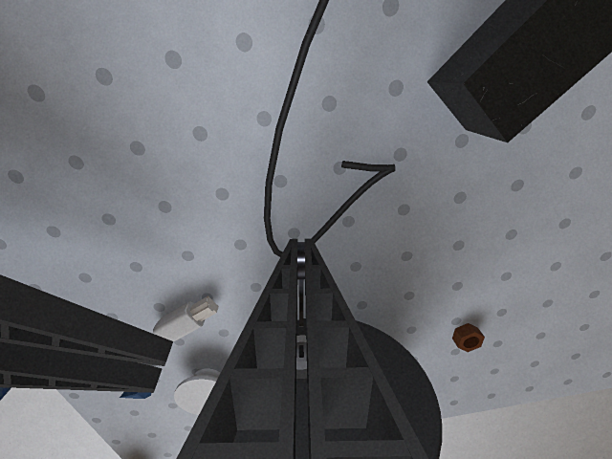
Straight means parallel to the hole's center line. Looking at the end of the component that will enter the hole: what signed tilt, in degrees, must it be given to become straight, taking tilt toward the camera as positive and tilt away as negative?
-2°

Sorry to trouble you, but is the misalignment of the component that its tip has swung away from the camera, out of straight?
No

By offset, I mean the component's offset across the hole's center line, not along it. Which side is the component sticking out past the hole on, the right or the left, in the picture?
right

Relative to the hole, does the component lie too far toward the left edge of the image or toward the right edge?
It lies too far toward the right edge.

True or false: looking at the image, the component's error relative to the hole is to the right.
True

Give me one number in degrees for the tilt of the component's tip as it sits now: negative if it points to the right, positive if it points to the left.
+3°
